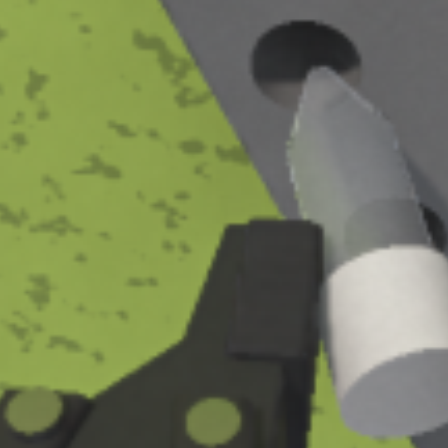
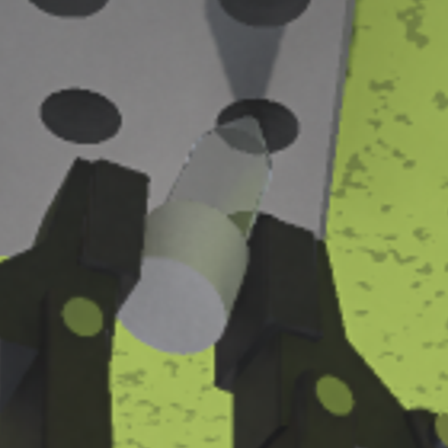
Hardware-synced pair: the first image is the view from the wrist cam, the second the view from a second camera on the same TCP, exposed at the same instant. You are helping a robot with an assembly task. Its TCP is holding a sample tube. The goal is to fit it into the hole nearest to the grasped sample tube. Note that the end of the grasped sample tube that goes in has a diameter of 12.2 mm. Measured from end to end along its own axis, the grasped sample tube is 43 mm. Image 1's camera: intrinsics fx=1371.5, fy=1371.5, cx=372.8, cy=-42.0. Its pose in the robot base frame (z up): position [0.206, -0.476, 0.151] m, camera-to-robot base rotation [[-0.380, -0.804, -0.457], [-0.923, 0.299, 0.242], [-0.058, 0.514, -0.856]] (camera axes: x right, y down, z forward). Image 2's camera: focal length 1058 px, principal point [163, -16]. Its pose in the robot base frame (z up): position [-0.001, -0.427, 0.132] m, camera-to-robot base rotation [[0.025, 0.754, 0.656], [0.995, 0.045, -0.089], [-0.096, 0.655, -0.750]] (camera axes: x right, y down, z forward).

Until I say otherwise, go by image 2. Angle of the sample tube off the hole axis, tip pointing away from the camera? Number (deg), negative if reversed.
16

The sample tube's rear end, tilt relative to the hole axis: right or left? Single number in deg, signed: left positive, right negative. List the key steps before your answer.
Tip at [249, 124]
30 mm back along its center line: [196, 242]
If it were straight, that would be at [241, 292]
The difference has a component of 46.7 px left
At about 7.54 px/mm, that's 46.7 / 7.54 = 6.2 mm
Its rear end leans asin(6.2 / 30) = 12° that way, so its tip points right
So: 12

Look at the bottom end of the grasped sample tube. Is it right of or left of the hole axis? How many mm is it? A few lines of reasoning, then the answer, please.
Tip at [249, 124], hole at [257, 127]
Gap along the axis ≈ 0.7 mm
Pushed straight in, it lands at [249, 121]
Its miss has a component of 8.1 px left
Scale that way ≈ 6.41 px/mm
Offset = 8.1 / 6.41 = 1.3 mm
So: 1.3 mm left

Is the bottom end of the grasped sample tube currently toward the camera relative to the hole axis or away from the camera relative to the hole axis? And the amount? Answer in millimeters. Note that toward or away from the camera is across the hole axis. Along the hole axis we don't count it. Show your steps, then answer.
Image 2: tip at [249, 124], hole at [257, 127]
Image 1: tip at [319, 75], hole at [306, 67]
Let g be the gap along the axis, d the offset away from image 2's camera, and s the offset to the right in image 2
s ≈ -1.3 mm
In image 2 it looks -0.3 mm out along the axis: 0.75 g + 0.66 d = -0.3
In image 1 it looks 0.7 mm out along the axis: 0.59 g - 0.69 d + 0.43 s = 0.7
Solving: g = 0.7 mm, d = -1.2 mm
So: 1.2 mm toward
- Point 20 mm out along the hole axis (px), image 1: [287, 178]
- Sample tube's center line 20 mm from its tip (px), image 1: [359, 208]
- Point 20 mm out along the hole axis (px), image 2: [253, 233]
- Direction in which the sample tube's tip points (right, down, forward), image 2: [0.30, -0.40, 0.86]
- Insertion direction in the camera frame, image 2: [0.10, -0.65, 0.75]
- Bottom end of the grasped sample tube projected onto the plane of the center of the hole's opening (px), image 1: [320, 72]
